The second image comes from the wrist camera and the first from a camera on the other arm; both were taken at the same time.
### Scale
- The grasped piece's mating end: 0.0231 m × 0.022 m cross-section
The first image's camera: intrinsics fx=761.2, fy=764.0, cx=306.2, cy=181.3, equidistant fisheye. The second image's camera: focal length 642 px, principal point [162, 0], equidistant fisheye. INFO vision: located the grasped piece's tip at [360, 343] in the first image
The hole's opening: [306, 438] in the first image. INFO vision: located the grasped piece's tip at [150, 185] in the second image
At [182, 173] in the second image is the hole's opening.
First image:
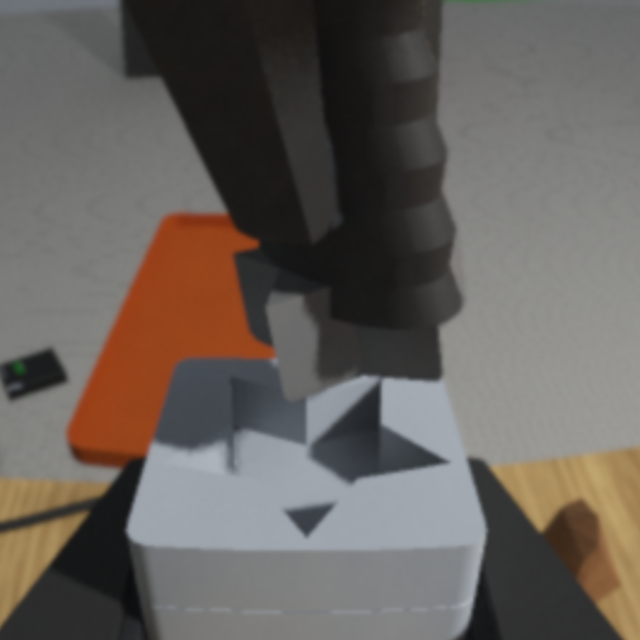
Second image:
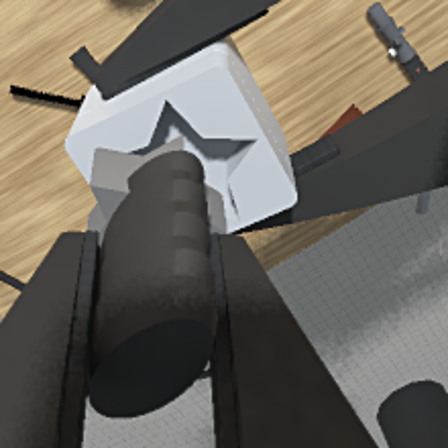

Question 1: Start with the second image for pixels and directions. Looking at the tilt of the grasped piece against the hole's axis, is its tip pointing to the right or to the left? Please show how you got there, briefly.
Tip at [150, 185]
30 mm back along its center line: [148, 327]
If it were straight, that would be at [128, 305]
The difference has a component of 21.8 px to the right
At about 7.77 px/mm, that's 21.8 / 7.77 = 2.8 mm
Its rear end leans asin(2.8 / 30) = 5° that way, so its tip points to the left
Final answer: left
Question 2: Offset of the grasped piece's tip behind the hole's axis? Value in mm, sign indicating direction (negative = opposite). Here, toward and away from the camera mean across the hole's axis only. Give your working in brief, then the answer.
The second image: tip at [150, 185], hole at [182, 173]
The first image: tip at [360, 343], hole at [306, 438]
Let g be the gap along the axis, d the offset away from the second image's camera, and s the offset to the right in the second image
s ≈ -5.1 mm
In the second image it looks 2.5 mm out along the axis: 0.51 g + 0.86 d + 0.04 s = 2.5
In the first image it looks 9.6 mm out along the axis: 0.81 g + 0.34 d - 0.48 s = 9.6
Solving: g = 10.0 mm, d = -2.8 mm
Final answer: -2.8
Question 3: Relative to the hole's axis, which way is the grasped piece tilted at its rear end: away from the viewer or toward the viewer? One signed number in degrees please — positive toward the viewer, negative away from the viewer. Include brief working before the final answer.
If it were straight, the grasped piece would be seen about 32° from end-on
It's seen about 40° from end-on
Its rear end leans 40 - 32 = 8° away from the viewer, so its tip points toward the viewer
Final answer: -8
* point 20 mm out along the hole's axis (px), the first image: [306, 261]
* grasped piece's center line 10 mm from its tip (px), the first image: [346, 252]
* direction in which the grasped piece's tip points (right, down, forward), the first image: [0.16, 0.94, 0.29]
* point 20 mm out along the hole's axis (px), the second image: [175, 238]
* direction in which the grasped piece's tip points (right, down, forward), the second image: [0.00, -0.39, 0.92]
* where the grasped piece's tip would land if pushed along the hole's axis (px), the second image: [156, 156]
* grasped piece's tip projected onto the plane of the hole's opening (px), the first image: [357, 424]
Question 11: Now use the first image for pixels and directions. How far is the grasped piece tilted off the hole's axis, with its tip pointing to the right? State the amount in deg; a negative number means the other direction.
9
